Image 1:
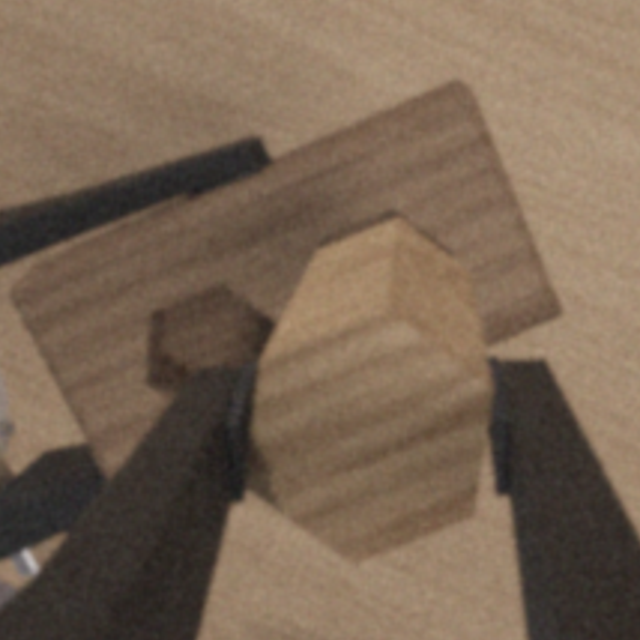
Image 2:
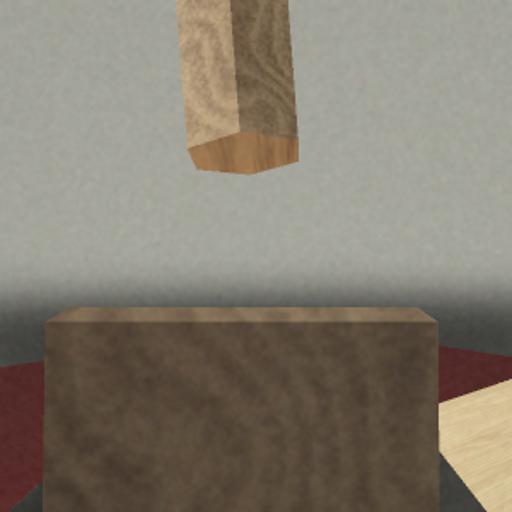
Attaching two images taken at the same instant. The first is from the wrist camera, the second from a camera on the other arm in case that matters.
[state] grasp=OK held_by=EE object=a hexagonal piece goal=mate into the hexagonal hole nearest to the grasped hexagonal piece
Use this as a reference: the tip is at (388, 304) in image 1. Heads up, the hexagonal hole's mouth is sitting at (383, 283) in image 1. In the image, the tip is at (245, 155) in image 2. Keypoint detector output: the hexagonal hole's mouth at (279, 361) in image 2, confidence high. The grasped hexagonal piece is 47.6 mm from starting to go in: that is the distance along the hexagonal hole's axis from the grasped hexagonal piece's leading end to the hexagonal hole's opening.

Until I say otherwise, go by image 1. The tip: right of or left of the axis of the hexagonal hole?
left

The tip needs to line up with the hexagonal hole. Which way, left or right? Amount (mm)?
right, 1.2 mm

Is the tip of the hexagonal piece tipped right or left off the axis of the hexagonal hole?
right

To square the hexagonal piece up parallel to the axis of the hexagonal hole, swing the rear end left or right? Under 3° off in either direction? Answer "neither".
right

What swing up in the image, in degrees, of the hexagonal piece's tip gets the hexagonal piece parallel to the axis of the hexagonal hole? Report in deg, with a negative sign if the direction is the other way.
3

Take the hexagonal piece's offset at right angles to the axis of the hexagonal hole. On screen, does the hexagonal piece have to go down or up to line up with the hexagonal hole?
Down
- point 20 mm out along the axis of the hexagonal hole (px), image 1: (388, 308)
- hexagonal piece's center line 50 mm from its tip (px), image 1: (375, 388)
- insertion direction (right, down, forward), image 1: [-0.07, -0.24, 0.97]
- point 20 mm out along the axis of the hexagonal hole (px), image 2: (279, 272)
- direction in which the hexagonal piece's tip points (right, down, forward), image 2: [0.07, 1.00, 0.01]
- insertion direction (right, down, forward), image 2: [0.00, 1.00, -0.04]
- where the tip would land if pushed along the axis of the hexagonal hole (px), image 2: (244, 362)
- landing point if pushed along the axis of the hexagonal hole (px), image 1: (377, 243)
